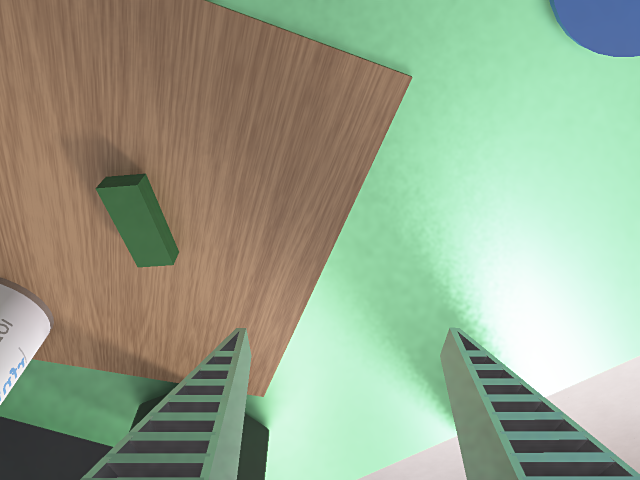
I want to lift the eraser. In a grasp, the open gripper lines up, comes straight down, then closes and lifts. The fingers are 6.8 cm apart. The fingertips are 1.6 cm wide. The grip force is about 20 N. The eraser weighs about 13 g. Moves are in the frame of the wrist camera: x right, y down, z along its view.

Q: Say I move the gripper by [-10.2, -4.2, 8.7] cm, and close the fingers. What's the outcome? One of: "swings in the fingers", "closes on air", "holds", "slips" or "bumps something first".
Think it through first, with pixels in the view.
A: Open fingertips: [101, 229] and [219, 229]
Their height above the table: 0.9 cm
Way in: clear.
The fingers overlap it by 0.3 cm from their tips.
Width at the pads: 2.2 cm
Once gripped, the pads press on it head-on.
Weight: about 13 g
Center of mass: [141, 223], 0.2 cm horizontally from the middle of where it's gripped
The pads can hold that.
Answer: holds

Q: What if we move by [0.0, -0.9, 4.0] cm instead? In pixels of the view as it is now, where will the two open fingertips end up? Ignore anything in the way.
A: [265, 297] and [415, 297]

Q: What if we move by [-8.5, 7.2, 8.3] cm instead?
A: [126, 429] and [246, 428]
